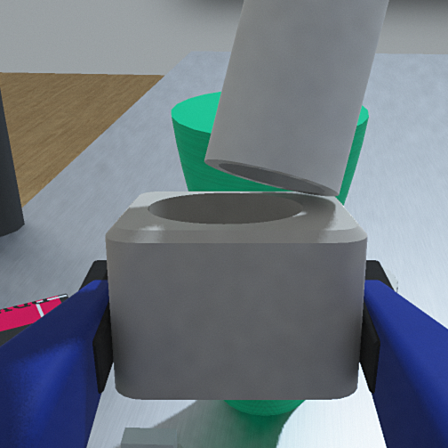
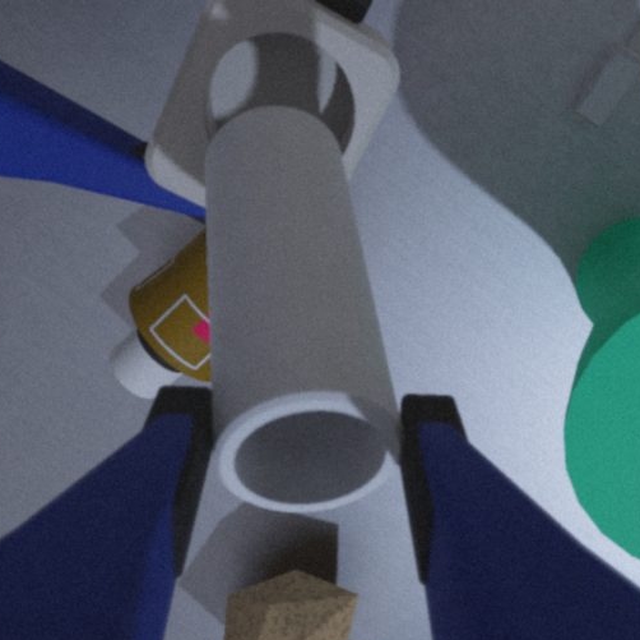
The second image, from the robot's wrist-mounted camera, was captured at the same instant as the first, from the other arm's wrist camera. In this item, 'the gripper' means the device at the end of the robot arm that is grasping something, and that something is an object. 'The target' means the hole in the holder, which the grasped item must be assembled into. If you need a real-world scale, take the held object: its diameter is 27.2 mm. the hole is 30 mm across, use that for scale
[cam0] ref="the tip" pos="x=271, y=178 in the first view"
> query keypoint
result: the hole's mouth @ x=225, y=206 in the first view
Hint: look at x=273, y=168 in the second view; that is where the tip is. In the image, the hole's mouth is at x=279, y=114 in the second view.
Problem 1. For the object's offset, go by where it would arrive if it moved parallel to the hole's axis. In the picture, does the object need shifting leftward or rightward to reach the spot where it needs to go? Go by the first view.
It needs shifting leftward.

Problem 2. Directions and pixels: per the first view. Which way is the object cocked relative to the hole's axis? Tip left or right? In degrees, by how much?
14 degrees left
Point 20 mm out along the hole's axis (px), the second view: x=274, y=136
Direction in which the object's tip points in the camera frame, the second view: [-0.11, -0.73, 0.67]
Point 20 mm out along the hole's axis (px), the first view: x=225, y=99
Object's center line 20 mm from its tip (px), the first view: x=296, y=79

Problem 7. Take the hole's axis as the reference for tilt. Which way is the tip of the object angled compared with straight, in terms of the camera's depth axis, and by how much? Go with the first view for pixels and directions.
Toward the camera, 15°

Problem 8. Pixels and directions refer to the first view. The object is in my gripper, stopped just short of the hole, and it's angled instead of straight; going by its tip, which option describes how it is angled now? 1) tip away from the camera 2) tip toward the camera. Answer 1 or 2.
2
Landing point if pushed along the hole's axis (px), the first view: x=270, y=203

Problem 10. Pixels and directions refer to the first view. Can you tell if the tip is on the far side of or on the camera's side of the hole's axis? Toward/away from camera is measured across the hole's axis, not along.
Far side
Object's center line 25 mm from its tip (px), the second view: x=284, y=249
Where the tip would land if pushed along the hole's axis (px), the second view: x=275, y=162

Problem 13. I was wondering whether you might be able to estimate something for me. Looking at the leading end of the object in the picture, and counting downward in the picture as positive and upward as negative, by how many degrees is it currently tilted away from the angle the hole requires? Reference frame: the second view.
-19°

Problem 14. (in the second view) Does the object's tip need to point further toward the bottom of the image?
Yes
